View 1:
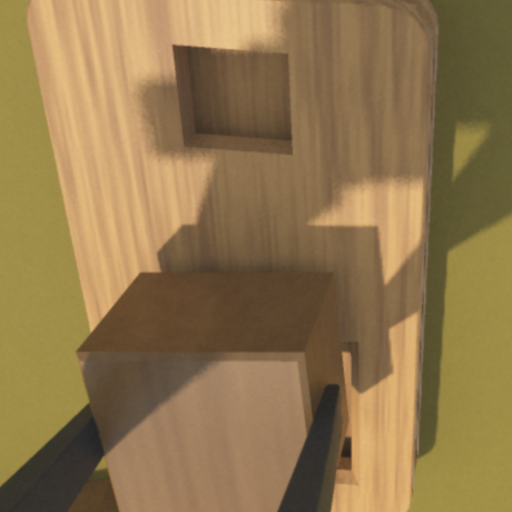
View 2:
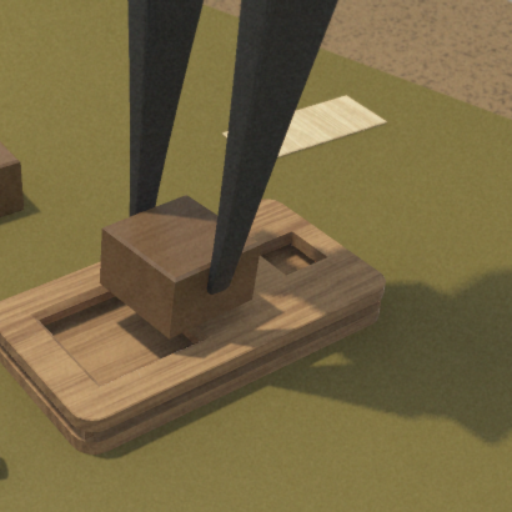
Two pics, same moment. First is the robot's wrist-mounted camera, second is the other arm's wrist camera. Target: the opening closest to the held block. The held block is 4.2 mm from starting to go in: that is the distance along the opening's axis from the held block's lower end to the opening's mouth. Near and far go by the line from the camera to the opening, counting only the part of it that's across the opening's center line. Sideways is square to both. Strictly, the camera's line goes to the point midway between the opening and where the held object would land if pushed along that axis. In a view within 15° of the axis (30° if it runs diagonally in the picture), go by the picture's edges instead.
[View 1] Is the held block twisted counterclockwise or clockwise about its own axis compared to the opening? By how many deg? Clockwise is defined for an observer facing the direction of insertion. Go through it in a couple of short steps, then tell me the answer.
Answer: Across its leading end, its midline runs from (164, 346) to (338, 347)
Matched to the opening, that would run from (163, 341) to (338, 352)
So it's rolled about 5° counterclockwise
Final answer: Counterclockwise, 5°
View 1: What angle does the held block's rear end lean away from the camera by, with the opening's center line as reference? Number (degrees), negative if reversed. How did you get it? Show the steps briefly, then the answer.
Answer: If it were straight, the held block would be seen about 46° from end-on
It's seen about 43° from end-on
Its rear end leans 46 - 43 = 3° towards the camera, so its leading end points away from the camera
Final answer: -3
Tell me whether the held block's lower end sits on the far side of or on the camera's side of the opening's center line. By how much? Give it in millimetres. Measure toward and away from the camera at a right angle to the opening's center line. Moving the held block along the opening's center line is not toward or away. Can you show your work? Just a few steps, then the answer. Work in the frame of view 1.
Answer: View 1: leading end at (251, 346), opening at (259, 411)
View 2: leading end at (175, 293), opening at (118, 325)
Let g be the gap along the axis, d the offset away from view 1's camera, and s the offset to the right in view 1
s ≈ -6.4 mm
In view 1 it looks -10.0 mm out along the axis: 0.77 g + 0.64 d + 0.02 s = -10.0
In view 2 it looks 18.3 mm across the axis (right is positive): -0.97 d + 0.24 s = 18.3
Solving: g = 4.2 mm, d = -20.4 mm
Final answer: Camera's side, 20.4 mm
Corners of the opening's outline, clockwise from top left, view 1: (159, 335), (348, 348), (350, 478), (179, 467)
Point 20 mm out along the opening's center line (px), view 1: (225, 498)
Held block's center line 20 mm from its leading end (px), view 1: (211, 429)
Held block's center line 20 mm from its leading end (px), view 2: (180, 241)
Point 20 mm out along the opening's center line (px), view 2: (118, 275)
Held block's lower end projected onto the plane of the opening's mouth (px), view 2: (174, 303)
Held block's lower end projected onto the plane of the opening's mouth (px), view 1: (258, 331)
